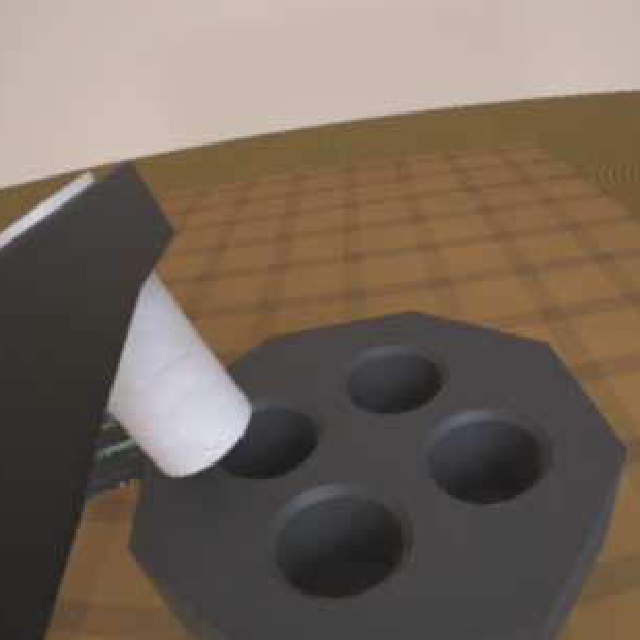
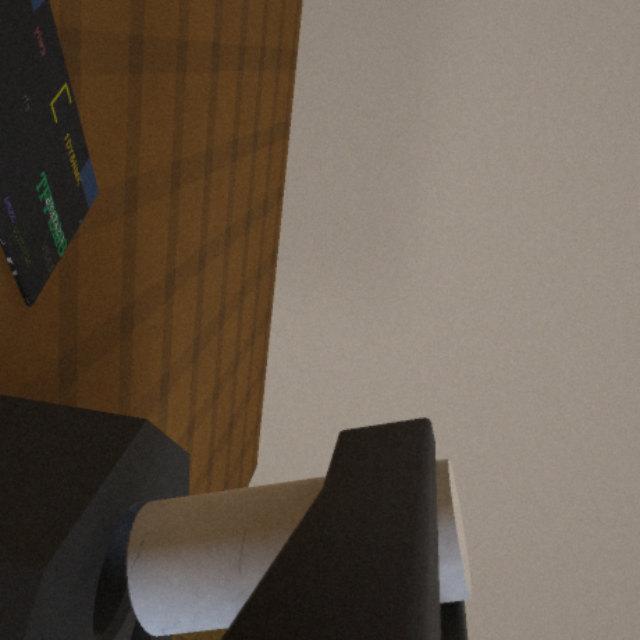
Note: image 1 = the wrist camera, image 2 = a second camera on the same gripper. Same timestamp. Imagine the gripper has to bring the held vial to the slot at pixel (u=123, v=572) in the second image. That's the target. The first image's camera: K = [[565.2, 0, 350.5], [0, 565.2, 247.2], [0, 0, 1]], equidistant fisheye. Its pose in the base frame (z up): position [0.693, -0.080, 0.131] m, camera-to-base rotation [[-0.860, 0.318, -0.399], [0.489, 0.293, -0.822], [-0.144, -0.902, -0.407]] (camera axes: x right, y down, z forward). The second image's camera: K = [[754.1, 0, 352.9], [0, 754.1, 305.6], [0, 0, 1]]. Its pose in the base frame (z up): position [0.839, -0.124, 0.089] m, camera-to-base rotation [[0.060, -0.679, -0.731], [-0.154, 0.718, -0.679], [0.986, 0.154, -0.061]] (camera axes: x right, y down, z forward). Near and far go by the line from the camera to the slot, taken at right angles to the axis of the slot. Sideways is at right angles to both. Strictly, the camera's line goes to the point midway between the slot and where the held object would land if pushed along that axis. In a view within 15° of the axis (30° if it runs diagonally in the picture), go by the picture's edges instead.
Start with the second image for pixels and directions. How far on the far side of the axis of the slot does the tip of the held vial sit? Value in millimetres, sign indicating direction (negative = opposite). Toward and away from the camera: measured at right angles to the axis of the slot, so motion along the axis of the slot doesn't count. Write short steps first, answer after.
The second image: leading end at [152, 567], slot at [123, 572]
The first image: leading end at [206, 436], slot at [264, 436]
Let g be the gap along the axis, d the offset away from the second image's camera, and s the offset downward in the second image
s ≈ -2.1 mm
In the second image it looks 5.5 mm out along the axis: 0.96 g + 0.28 d = 5.5
In the first image it looks -13.1 mm across the axis (right is positive): 0.85 d + 0.53 s = -13.1
Solving: g = 9.8 mm, d = -14.1 mm
=> -14.1
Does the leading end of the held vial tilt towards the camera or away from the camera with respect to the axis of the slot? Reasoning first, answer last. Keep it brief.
If it were straight, the held vial would be seen about 76° from end-on
It's seen about 65° from end-on
Its tail end leans 76 - 65 = 11° towards the camera, so its leading end points away from the camera
=> Away
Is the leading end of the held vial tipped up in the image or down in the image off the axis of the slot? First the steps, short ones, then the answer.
Leading end at [152, 567]
50 mm back along its center line: [392, 535]
If it were straight, that would be at [394, 610]
The difference has a component of 71.0 px up in the image
At about 5.33 px/mm, that's 71.0 / 5.33 = 13.3 mm
Its tail end leans asin(13.3 / 50) = 15° that way, so its leading end points down in the image
=> Down
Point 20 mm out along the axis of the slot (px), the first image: [244, 373]
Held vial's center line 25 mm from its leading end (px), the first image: [140, 356]
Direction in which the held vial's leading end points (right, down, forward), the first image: [0.46, 0.81, 0.35]
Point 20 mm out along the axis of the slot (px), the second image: [210, 588]
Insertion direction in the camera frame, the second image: [-0.99, -0.15, 0.06]
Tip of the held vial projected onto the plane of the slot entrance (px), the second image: [106, 558]
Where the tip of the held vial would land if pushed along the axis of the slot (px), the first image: [217, 465]
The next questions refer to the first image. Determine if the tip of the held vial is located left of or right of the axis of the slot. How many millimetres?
13.5 mm left
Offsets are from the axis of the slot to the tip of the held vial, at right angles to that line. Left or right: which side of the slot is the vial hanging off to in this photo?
left
